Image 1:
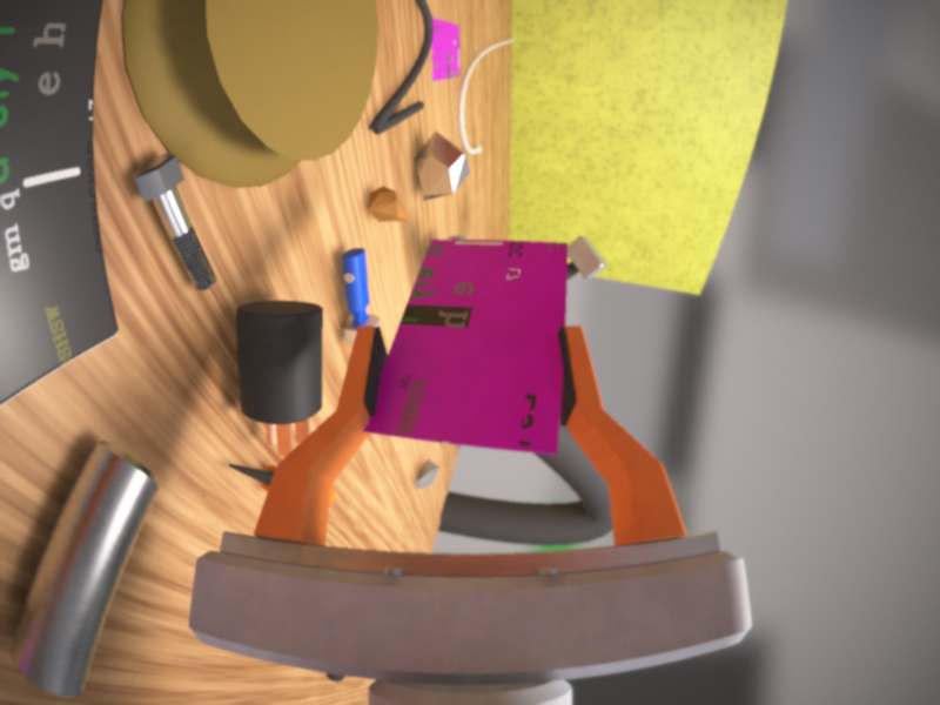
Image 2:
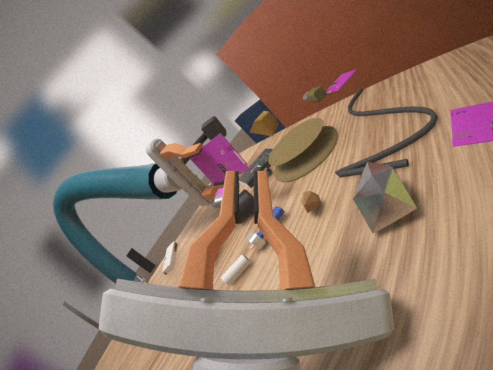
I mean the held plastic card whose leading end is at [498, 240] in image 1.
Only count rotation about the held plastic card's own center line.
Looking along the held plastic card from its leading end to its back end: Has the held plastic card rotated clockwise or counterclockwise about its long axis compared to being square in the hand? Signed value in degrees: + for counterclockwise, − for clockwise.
-6.8
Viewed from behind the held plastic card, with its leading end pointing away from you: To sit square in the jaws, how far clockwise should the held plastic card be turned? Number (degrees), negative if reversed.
6.8
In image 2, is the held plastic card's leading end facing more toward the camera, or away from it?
toward
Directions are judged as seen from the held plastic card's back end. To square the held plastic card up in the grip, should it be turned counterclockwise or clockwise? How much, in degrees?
6.8° clockwise
